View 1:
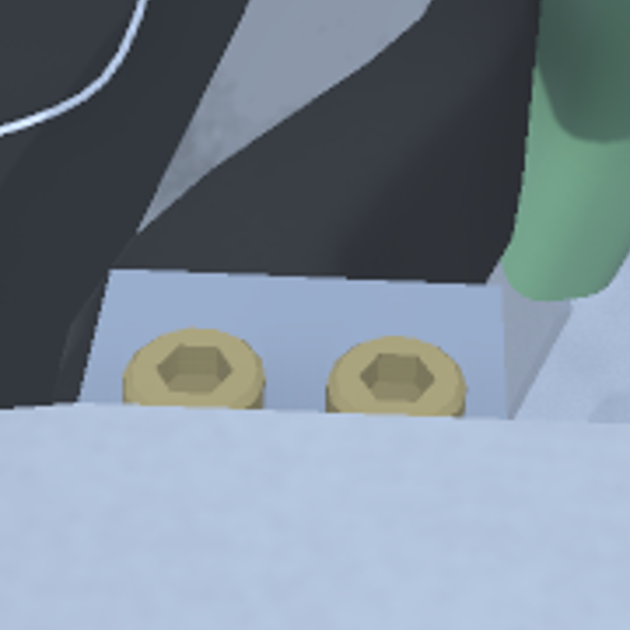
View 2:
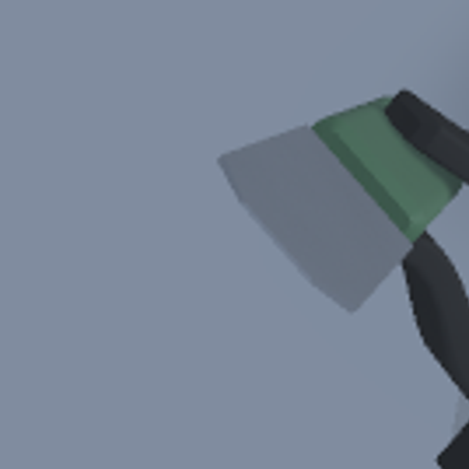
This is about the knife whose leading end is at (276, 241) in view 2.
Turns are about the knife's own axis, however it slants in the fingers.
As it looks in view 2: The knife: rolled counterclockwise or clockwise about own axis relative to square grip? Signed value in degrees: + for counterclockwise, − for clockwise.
-9
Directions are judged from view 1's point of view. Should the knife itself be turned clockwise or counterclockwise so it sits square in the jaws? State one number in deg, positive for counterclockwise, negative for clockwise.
-9
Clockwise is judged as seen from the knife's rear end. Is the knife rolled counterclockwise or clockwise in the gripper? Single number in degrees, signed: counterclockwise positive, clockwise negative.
9
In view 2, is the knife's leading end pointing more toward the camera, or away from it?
toward
